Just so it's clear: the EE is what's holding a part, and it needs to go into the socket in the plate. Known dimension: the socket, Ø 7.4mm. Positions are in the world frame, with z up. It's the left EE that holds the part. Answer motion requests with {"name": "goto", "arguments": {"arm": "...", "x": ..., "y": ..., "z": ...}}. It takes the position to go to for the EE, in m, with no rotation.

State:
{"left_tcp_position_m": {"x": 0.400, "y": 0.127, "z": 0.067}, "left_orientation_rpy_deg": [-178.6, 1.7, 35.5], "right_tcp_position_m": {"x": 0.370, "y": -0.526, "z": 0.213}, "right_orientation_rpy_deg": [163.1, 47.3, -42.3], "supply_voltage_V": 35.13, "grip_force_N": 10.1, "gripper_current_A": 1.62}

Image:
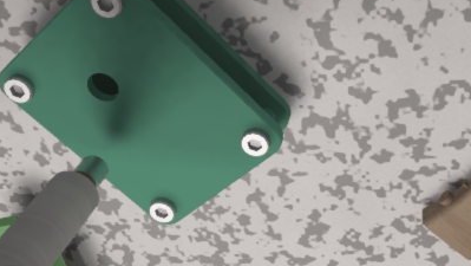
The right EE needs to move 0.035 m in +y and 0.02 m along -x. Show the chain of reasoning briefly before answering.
Now at {"x": 0.370, "y": -0.526, "z": 0.213}
Move by {"x": -0.020, "y": 0.035, "z": 0.000}
x: 0.370 - 0.020 = 0.350
y: -0.526 + 0.035 = -0.491
z: 0.213 + 0.000 = 0.213
=> {"name": "goto", "arguments": {"arm": "right", "x": 0.350, "y": -0.491, "z": 0.213}}
